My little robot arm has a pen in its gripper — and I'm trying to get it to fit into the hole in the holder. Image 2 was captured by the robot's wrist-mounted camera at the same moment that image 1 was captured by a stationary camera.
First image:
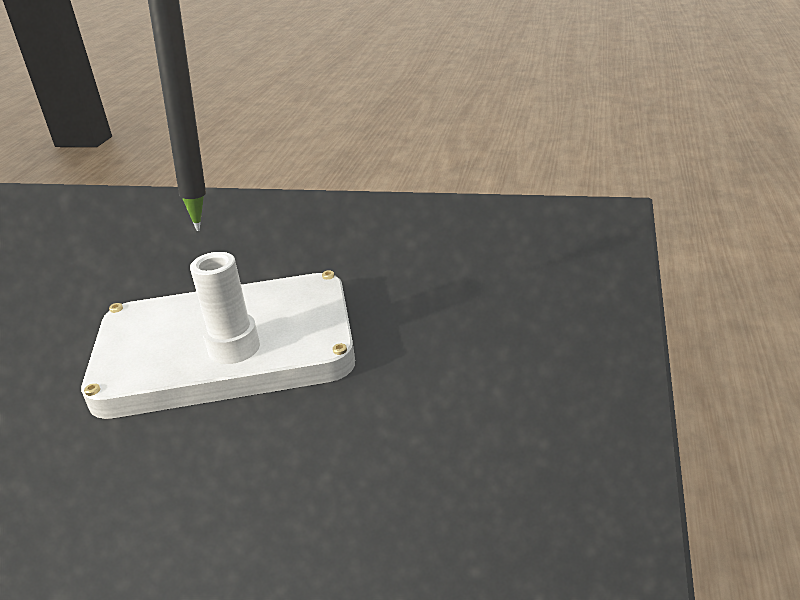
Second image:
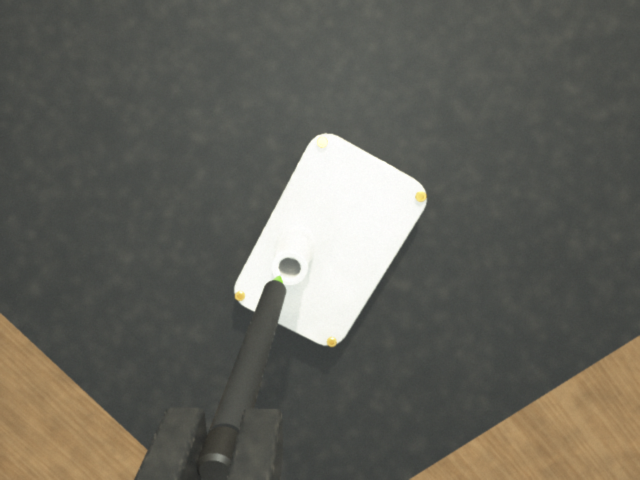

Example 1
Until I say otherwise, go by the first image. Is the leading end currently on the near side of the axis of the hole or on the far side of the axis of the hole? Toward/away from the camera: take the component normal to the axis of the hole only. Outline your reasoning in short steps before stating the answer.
The first image: leading end at (198, 230), hole at (212, 262)
The second image: leading end at (280, 274), hole at (289, 268)
Let g be the gap along the axis, d the offset away from the first image's camera, and s the offset to the right in the first image
s ≈ -2.0 mm
In the first image it looks 12.1 mm out along the axis: 0.88 g + 0.47 d = 12.1
In the second image it looks -3.1 mm across the axis (right is positive): 1.0 d - 0.06 s = -3.1
Solving: g = 15.5 mm, d = -3.2 mm
=> Near side

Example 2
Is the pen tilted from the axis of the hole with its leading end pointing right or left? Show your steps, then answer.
Leading end at (198, 230)
50 mm back along its center line: (177, 91)
If it were straight, that would be at (162, 92)
The difference has a component of 15.1 px right
At about 3.2 px/mm, that's 15.1 / 3.2 = 4.7 mm
Its tail end leans asin(4.7 / 50) = 5° that way, so its leading end points left
=> Left

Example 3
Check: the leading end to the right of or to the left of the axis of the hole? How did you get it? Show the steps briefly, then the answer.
Leading end at (198, 230), hole at (212, 262)
Gap along the axis ≈ 15.4 mm
Pushed straight in, it lands at (207, 267)
Its miss has a component of 5.7 px left
Scale that way ≈ 2.77 px/mm
Offset = 5.7 / 2.77 = 2.1 mm
=> Left
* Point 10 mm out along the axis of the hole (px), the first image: (206, 238)
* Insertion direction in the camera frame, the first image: [0.08, 0.83, 0.55]
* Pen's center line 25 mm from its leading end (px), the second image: (270, 303)
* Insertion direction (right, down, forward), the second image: [0.02, -0.28, 0.96]
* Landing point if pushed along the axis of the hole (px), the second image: (283, 262)

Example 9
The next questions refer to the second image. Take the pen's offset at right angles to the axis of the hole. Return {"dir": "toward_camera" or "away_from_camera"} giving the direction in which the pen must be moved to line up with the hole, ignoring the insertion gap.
{"dir": "away_from_camera"}

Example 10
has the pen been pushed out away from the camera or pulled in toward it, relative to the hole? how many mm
pulled in toward the camera, 2.2 mm
